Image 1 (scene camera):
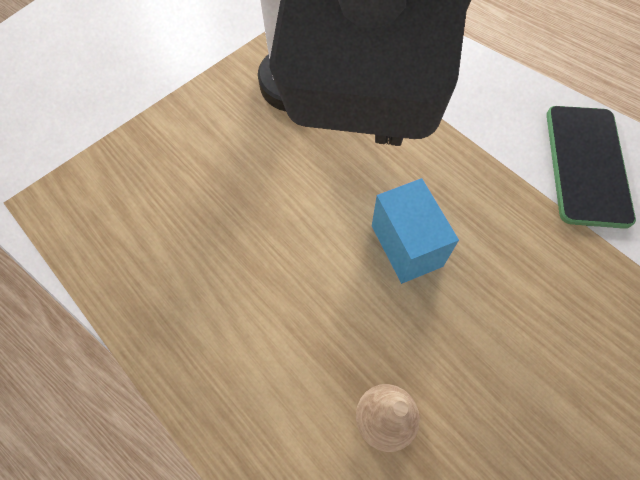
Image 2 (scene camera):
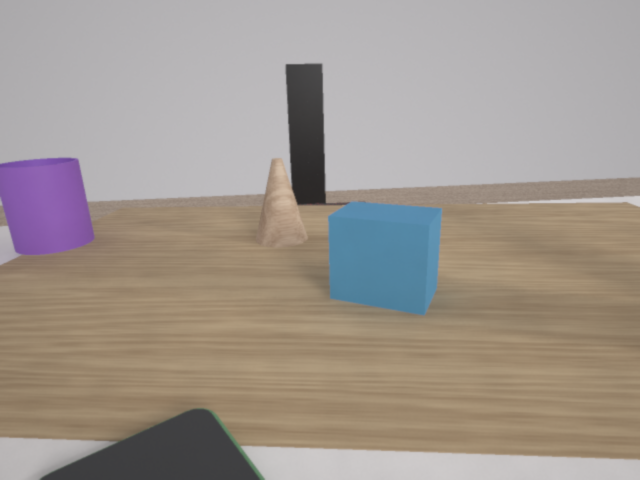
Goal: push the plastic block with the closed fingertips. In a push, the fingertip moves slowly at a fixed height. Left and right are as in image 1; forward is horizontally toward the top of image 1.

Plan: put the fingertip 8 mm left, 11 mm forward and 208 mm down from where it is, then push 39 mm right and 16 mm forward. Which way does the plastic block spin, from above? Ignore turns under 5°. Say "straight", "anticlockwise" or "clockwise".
straight
